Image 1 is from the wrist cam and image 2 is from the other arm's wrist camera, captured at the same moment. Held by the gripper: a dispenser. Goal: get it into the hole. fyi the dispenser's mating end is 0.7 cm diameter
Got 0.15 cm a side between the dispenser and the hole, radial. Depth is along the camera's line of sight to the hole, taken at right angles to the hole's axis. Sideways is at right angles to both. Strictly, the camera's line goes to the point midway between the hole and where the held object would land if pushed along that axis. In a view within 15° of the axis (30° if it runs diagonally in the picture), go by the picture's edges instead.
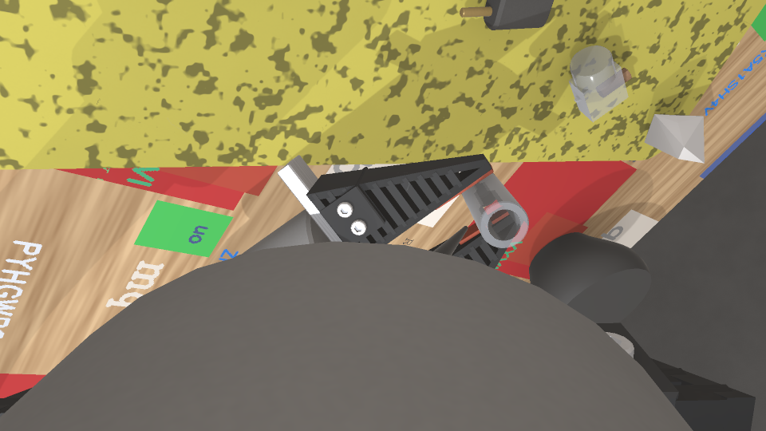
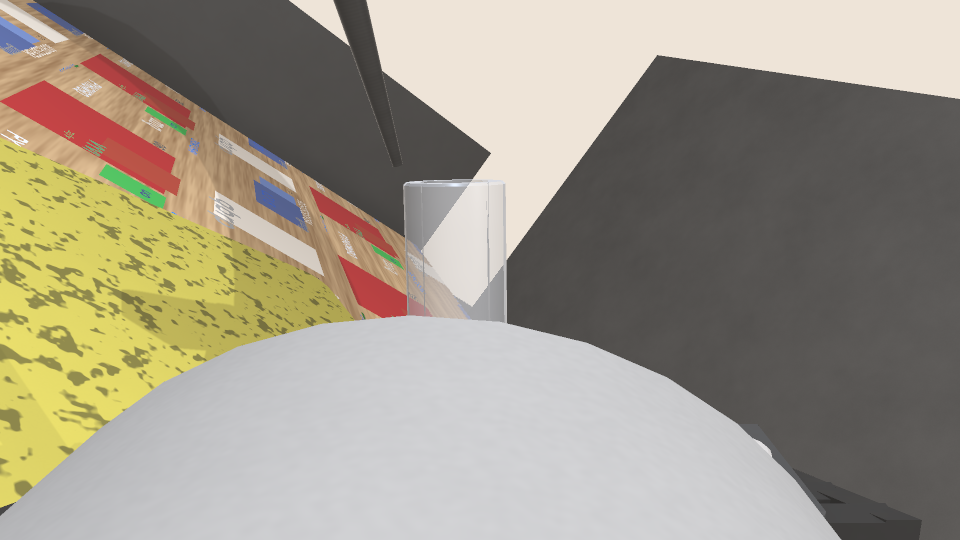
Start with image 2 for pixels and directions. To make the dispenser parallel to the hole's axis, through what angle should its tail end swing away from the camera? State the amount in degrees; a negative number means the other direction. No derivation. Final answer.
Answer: 16

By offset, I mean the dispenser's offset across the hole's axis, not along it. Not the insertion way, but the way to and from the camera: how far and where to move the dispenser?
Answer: 9 mm farther from the camera

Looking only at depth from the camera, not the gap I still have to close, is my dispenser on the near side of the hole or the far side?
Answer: It's on the near side.

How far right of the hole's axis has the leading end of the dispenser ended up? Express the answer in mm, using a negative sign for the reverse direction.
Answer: -8

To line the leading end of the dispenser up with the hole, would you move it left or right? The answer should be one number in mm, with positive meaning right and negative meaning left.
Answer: 8

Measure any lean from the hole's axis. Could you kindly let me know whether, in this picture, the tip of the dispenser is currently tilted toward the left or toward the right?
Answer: The tip is tilted toward the right.

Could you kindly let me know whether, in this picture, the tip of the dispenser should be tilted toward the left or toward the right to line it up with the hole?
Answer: The tip should be tilted toward the left.
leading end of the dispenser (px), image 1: [465, 227]
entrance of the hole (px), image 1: [504, 225]
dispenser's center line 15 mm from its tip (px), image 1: [452, 242]
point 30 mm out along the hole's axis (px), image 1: [525, 258]
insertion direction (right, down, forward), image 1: [0.03, -0.26, 0.96]
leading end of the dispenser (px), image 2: [397, 165]
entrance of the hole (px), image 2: [454, 181]
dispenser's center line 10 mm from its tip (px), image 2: [376, 91]
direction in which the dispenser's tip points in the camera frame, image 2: [0.22, 0.87, 0.43]
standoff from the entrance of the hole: 3 mm
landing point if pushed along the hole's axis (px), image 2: [398, 185]
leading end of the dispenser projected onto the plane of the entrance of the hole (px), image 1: [464, 225]

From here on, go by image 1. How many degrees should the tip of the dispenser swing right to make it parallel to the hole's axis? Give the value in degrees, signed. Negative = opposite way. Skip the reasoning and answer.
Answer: -18

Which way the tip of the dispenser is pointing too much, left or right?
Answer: It points too much to the right.
